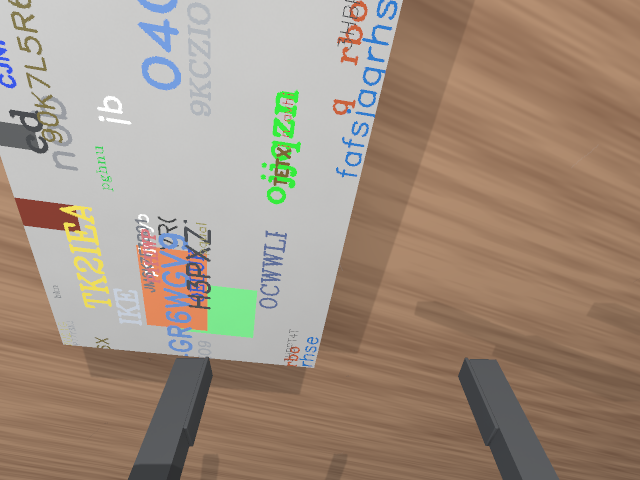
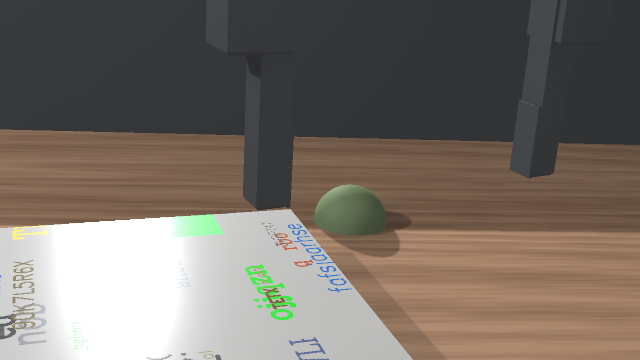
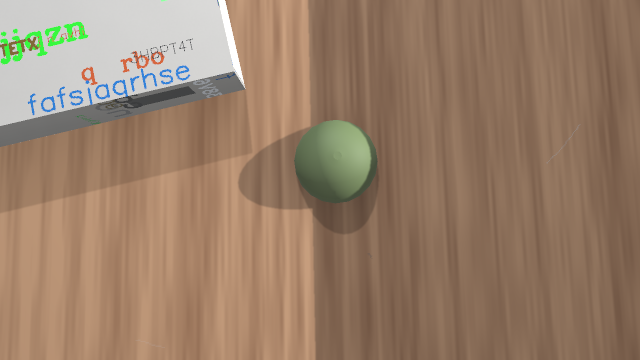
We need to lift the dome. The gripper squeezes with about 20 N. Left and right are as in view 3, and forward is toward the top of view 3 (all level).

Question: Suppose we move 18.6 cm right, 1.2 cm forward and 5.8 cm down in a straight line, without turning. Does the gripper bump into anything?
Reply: No
